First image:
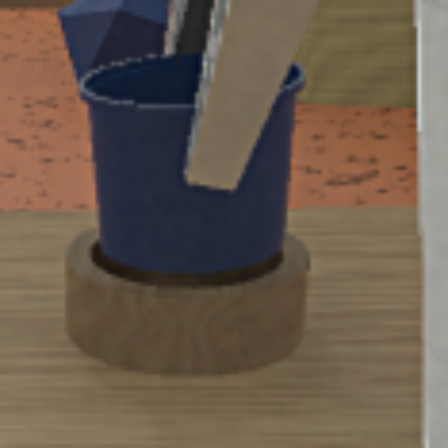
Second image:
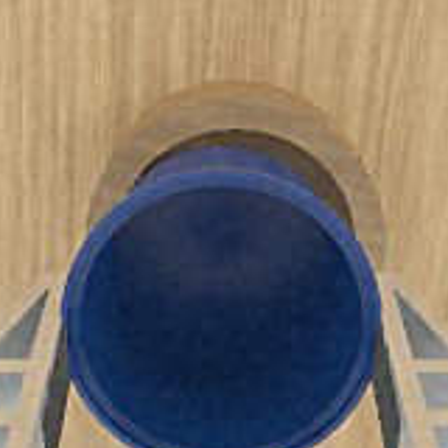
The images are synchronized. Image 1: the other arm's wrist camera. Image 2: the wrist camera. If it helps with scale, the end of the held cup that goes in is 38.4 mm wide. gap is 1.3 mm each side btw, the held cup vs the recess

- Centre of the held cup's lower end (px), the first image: (191, 239)
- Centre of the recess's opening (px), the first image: (185, 252)
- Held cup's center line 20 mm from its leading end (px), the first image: (190, 147)
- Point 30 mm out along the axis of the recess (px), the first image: (190, 115)
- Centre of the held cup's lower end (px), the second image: (221, 259)
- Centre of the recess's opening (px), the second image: (235, 248)
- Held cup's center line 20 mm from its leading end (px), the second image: (221, 296)
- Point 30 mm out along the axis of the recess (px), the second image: (236, 311)
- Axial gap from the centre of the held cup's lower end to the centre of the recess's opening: 4 mm
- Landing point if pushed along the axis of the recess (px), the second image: (221, 252)
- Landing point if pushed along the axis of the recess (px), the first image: (190, 256)

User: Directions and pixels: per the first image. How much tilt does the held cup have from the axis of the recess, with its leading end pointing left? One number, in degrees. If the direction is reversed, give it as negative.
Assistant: -2

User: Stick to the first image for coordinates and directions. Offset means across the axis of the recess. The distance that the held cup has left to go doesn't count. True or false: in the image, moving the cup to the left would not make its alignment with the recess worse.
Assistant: True

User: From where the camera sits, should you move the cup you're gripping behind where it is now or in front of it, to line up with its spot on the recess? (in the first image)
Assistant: Behind

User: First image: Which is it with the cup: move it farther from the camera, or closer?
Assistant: Move it farther from the camera, 2 mm.

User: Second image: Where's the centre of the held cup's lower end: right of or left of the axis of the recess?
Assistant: Left

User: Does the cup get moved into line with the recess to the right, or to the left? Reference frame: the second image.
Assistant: right
